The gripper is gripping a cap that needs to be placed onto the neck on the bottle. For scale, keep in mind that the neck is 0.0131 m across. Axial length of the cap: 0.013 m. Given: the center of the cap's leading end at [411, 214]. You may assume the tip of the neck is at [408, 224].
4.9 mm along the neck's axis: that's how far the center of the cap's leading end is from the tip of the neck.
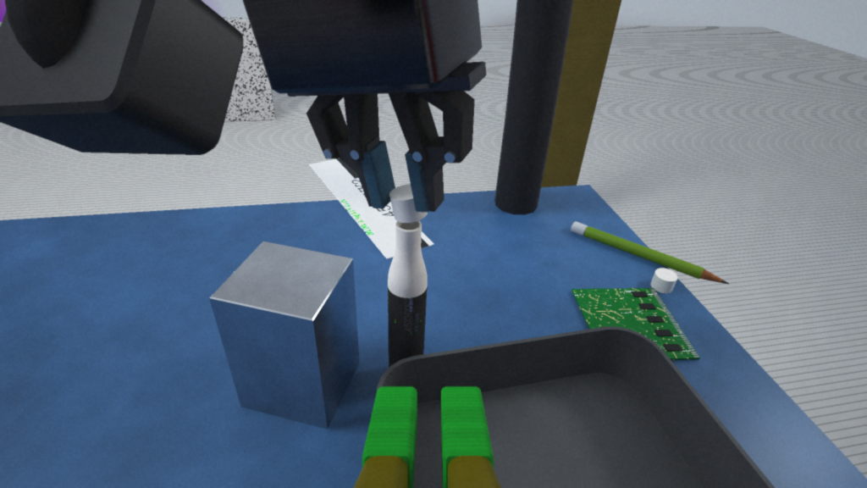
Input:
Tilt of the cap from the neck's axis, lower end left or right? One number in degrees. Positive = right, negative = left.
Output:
11
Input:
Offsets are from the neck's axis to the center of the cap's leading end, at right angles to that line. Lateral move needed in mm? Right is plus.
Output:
-1.1 mm
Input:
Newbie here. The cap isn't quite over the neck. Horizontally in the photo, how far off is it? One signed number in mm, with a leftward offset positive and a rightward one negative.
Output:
-1.1 mm
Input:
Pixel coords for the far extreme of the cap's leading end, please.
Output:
[411, 206]
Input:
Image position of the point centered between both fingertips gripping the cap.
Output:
[406, 203]
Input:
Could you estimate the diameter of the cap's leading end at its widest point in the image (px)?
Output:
34 px
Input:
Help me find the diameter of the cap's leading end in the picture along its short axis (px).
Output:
16 px
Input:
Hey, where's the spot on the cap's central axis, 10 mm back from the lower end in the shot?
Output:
[407, 196]
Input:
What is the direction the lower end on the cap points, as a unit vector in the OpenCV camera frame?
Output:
[0.15, 0.83, 0.53]
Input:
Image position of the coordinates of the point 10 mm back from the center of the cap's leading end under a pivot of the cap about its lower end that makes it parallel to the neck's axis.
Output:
[411, 197]
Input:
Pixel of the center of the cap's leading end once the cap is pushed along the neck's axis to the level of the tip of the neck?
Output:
[410, 222]
